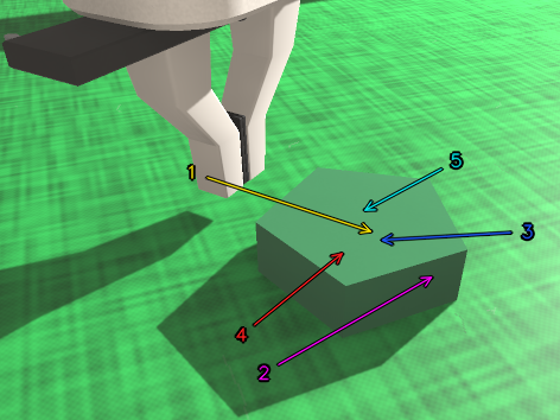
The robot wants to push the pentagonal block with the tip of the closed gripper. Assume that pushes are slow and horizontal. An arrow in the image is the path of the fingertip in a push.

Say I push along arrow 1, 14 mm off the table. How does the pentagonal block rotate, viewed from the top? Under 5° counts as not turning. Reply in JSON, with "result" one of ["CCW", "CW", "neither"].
{"result": "neither"}
